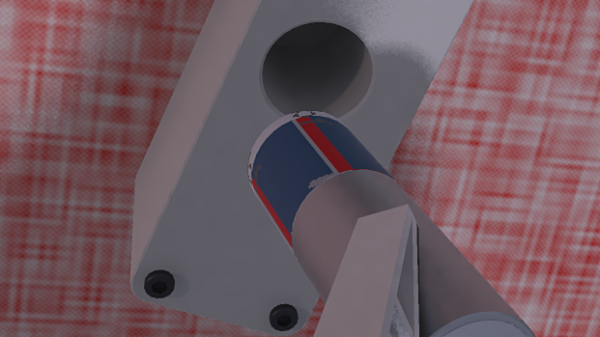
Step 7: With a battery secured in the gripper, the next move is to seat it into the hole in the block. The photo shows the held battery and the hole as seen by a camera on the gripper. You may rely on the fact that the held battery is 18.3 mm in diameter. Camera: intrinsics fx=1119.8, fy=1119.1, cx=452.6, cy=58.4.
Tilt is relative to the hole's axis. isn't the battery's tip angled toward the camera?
no

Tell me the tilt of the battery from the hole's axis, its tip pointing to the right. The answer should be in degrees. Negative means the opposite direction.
-12.0

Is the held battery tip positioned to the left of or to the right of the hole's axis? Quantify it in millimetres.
left, 6 mm

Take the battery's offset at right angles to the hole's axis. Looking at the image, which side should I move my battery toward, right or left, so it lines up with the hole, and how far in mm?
Right, 6 mm

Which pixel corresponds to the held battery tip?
[301, 161]

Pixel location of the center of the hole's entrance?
[318, 74]

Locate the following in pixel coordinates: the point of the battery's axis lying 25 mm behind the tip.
[353, 229]

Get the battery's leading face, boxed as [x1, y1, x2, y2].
[247, 109, 354, 212]

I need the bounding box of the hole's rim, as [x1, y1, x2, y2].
[262, 23, 373, 124]

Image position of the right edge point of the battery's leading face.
[353, 142]

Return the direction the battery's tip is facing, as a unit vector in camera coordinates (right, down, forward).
[-0.42, -0.31, 0.85]

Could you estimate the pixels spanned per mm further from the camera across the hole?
4.7

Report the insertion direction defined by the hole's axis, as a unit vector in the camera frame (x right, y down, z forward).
[-0.23, -0.40, 0.89]

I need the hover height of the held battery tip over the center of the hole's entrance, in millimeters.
32 mm

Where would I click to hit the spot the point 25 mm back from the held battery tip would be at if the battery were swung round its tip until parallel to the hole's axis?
[320, 245]

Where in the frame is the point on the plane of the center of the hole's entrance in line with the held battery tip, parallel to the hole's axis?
[283, 79]
